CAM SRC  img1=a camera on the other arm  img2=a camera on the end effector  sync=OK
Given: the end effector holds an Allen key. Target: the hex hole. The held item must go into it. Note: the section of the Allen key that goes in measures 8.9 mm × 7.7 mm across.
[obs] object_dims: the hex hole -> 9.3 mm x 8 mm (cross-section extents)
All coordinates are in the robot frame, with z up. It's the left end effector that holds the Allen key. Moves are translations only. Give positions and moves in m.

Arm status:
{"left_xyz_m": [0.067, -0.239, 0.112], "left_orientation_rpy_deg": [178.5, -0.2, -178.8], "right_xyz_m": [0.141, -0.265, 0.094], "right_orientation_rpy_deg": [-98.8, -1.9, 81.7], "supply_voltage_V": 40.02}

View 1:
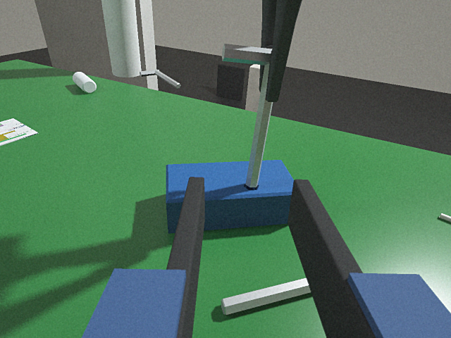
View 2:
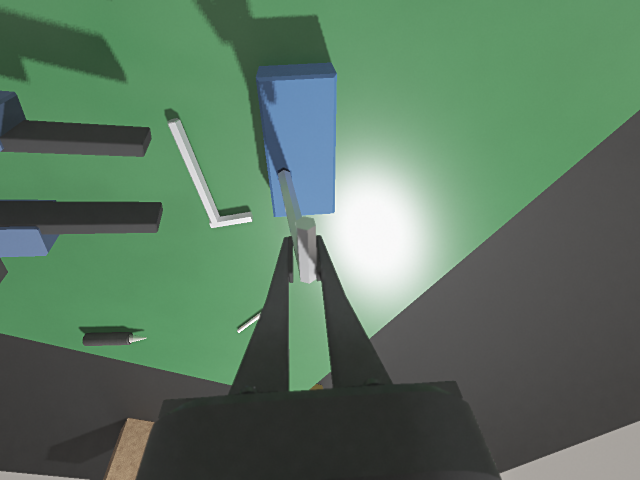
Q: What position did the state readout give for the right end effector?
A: [0.141, -0.265, 0.094]

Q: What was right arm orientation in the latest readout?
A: [-98.8, -1.9, 81.7]

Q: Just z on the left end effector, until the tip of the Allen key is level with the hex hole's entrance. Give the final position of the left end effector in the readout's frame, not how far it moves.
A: [0.067, -0.239, 0.111]

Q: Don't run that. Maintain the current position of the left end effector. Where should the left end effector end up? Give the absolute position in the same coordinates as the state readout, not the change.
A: [0.067, -0.239, 0.112]
